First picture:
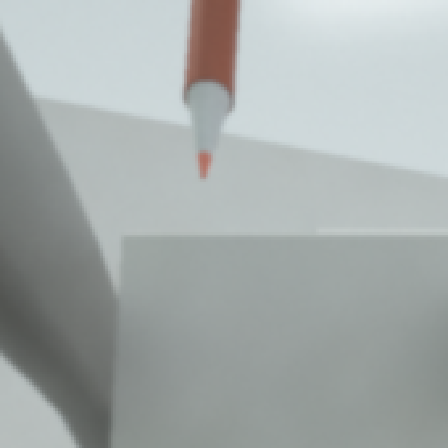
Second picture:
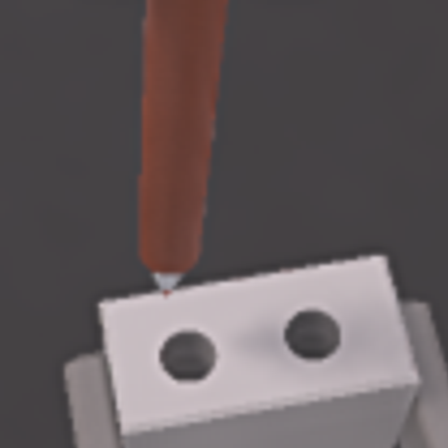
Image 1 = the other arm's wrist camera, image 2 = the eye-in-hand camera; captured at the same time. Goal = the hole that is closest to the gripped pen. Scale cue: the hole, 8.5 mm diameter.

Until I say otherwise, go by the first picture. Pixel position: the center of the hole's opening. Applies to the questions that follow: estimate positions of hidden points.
(217, 275)

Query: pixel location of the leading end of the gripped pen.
(203, 176)

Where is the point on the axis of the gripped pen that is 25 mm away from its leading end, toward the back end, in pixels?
(213, 37)

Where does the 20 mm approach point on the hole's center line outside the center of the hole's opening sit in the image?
(220, 153)

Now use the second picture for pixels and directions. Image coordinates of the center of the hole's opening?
(188, 356)

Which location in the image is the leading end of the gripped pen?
(166, 293)

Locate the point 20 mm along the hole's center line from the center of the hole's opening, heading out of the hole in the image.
(188, 299)

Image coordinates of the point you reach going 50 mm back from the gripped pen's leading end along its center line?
(180, 94)

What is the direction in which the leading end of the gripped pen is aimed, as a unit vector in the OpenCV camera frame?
[-0.05, 0.45, 0.89]

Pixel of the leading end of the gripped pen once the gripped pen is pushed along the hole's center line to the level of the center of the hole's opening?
(167, 345)

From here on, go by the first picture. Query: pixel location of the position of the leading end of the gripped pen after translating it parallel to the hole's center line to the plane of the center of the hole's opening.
(200, 285)

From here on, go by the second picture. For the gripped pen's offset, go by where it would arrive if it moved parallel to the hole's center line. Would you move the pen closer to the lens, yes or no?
Yes

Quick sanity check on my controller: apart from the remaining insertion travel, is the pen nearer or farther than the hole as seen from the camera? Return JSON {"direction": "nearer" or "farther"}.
{"direction": "farther"}

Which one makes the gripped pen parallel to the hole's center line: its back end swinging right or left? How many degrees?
Left, 2 deg

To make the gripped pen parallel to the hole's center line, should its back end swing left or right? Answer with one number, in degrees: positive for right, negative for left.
-2

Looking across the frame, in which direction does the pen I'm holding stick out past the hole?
To the left.

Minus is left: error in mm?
-3.1 mm

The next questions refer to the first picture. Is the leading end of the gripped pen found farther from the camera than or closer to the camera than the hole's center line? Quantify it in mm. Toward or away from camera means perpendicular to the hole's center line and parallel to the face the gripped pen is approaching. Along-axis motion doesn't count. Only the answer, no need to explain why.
Farther, 2.6 mm

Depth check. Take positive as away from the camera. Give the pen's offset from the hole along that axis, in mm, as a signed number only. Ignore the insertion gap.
+2.6
